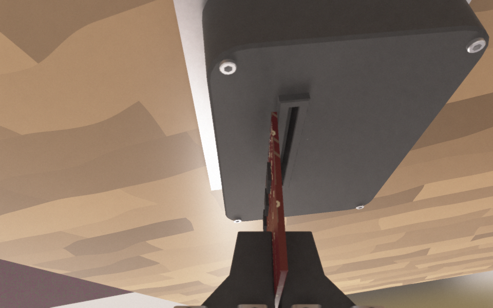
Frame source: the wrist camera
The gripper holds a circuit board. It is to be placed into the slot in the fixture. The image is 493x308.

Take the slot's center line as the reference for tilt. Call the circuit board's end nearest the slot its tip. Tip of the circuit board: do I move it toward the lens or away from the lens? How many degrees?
Toward the lens, 8°

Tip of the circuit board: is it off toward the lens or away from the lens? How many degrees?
Away from the lens, 8°

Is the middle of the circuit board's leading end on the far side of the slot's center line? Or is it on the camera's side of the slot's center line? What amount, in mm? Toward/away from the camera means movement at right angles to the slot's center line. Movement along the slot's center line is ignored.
camera's side, 1.1 mm

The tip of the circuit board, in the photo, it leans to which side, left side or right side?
right

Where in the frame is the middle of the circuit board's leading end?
[269, 163]

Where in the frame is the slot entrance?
[285, 153]

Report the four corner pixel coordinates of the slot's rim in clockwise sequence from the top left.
[289, 108], [299, 107], [282, 185], [275, 186]

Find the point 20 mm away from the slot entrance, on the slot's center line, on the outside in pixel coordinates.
[296, 208]

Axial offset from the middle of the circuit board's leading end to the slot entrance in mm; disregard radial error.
3.1 mm

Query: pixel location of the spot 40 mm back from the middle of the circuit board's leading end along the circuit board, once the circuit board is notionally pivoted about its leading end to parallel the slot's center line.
[290, 288]

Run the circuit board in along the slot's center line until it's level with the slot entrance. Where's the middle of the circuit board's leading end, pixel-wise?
[268, 155]
